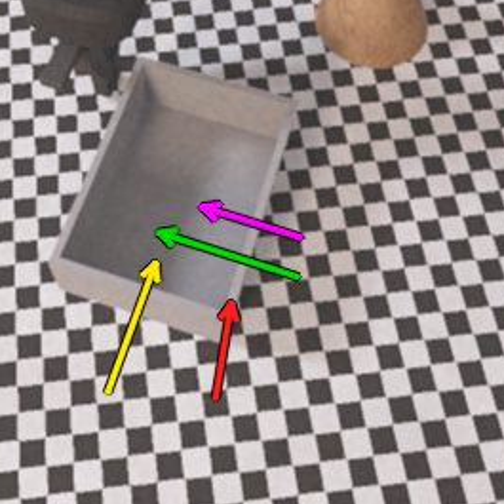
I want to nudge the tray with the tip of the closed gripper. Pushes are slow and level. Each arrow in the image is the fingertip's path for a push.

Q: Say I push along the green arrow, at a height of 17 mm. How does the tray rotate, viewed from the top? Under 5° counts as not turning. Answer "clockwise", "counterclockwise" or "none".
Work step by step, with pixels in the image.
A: The push goes from [297, 276] to [159, 232].
In the image, it goes mostly left.
The center of mass is at [179, 198].
The push's line passes below the center of mass.
Pushing left, below the center of mass, turns it clockwise.
Answer: clockwise
